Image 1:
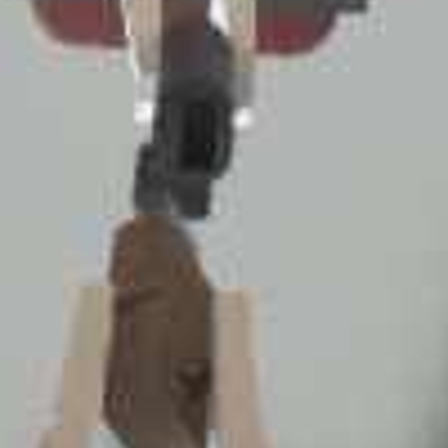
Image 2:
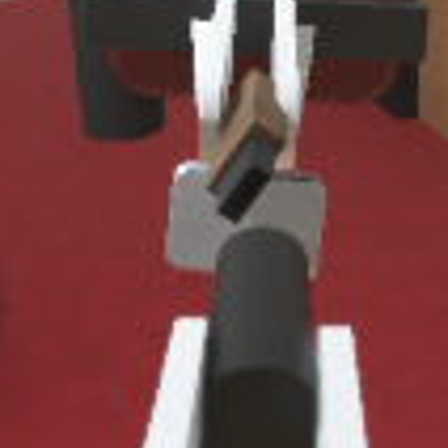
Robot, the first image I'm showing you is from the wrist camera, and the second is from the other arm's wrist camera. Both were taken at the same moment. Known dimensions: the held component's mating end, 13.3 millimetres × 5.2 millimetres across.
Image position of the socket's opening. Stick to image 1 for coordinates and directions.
[199, 135]
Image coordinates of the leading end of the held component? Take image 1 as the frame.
[169, 219]
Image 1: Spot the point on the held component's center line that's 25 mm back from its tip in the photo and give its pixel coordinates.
[165, 286]
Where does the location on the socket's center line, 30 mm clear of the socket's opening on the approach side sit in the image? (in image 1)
[199, 197]
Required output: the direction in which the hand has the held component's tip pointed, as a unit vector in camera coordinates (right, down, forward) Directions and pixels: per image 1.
[0.04, -0.25, 0.97]
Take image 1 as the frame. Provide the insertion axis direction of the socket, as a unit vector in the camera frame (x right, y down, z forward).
[0.04, -0.25, 0.97]
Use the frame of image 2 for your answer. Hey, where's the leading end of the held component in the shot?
[244, 194]
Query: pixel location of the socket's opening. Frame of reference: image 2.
[267, 283]
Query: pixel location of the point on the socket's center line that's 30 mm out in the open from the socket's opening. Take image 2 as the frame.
[267, 218]
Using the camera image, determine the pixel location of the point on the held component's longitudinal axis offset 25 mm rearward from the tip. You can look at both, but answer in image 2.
[246, 152]
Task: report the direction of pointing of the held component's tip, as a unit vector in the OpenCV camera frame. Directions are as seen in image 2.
[-0.01, 0.29, -0.96]
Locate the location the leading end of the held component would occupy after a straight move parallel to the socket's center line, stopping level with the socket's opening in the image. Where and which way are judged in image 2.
[241, 248]
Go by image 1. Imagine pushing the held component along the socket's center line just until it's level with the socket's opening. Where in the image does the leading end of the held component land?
[172, 165]
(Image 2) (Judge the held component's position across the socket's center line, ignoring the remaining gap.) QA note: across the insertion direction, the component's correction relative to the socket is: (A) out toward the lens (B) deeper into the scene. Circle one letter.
B
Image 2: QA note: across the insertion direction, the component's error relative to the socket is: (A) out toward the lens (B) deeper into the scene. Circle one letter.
A
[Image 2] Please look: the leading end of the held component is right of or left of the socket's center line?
Left
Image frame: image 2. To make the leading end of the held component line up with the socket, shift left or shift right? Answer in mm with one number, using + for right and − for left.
4.9
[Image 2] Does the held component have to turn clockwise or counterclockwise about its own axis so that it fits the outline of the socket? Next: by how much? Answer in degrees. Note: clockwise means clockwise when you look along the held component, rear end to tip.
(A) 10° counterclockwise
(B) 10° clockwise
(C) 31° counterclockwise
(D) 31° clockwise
D
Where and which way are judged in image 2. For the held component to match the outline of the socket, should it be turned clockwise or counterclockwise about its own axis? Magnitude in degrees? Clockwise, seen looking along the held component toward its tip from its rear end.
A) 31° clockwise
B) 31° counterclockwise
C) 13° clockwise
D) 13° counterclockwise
A
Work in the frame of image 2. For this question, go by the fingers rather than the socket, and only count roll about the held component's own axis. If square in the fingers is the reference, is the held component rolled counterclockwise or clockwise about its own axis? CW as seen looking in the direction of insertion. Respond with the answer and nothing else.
Counterclockwise
